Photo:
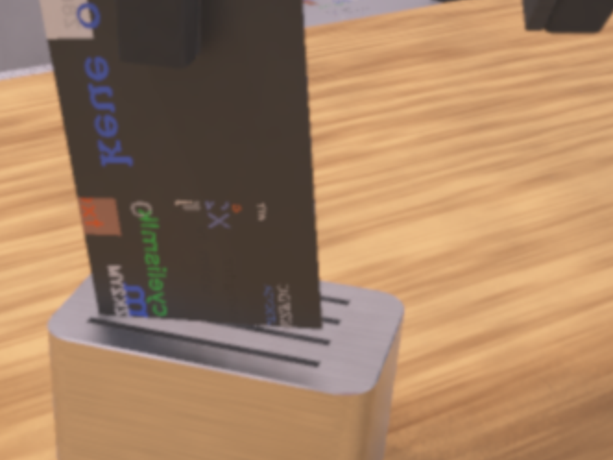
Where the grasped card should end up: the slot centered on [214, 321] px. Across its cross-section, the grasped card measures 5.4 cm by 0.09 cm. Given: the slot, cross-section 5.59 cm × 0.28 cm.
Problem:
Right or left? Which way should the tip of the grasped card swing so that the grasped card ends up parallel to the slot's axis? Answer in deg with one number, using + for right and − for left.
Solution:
-8
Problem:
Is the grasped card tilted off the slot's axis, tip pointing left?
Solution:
No
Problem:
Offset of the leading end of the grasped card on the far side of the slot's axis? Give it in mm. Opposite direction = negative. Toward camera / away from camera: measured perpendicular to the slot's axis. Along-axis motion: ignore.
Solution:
-6.7
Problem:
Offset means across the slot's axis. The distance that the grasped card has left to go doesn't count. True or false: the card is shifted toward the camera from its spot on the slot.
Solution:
True
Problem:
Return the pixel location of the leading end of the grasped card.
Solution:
(207, 321)
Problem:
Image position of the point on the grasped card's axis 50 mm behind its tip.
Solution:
(179, 106)
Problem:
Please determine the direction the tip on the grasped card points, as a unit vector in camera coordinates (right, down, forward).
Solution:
[0.12, 0.82, 0.56]
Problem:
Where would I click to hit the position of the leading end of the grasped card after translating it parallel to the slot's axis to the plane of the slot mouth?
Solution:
(206, 335)
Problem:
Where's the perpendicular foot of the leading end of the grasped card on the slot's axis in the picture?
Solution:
(214, 307)
